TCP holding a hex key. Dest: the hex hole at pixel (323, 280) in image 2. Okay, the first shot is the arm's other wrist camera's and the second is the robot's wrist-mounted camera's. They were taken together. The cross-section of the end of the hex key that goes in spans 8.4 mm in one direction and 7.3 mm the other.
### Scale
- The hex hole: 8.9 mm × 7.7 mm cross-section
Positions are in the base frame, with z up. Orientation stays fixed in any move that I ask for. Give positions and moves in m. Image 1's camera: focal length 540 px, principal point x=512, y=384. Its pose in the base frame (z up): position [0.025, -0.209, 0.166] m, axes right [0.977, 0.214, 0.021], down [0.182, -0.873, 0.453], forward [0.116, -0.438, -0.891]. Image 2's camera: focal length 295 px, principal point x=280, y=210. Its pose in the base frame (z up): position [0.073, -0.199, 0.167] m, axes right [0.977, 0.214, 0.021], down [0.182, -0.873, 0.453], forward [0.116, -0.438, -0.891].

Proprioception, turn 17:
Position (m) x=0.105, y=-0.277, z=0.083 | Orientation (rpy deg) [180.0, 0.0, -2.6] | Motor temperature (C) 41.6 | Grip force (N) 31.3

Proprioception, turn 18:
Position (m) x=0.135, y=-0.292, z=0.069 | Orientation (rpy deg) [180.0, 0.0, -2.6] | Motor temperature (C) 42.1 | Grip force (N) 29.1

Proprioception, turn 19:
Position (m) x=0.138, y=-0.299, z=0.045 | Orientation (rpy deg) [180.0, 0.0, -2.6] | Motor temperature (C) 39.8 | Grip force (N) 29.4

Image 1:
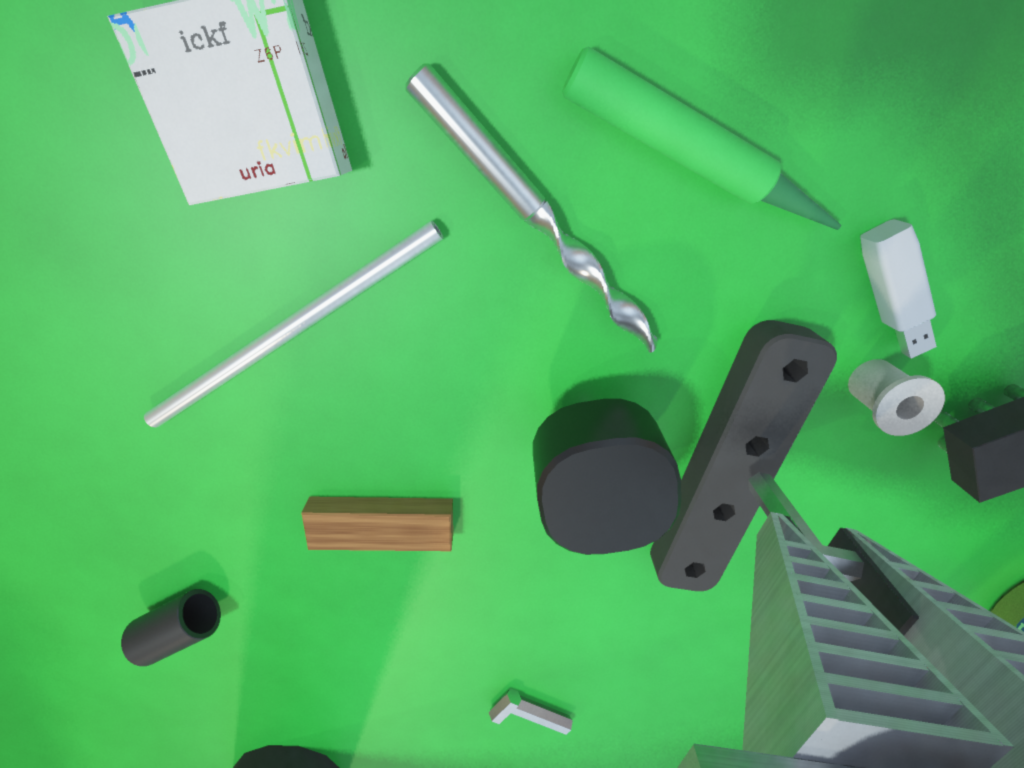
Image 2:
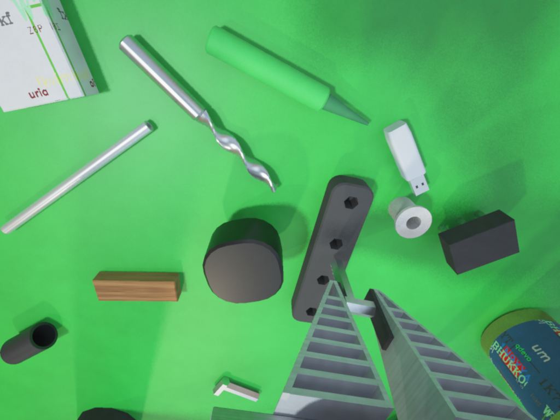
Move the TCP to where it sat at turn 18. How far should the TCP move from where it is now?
x=-0.003, y=0.007, z=0.024

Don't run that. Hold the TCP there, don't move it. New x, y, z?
x=0.138, y=-0.299, z=0.045

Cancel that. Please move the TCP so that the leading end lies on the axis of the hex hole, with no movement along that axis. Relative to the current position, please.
x=-0.001, y=-0.020, z=0.000
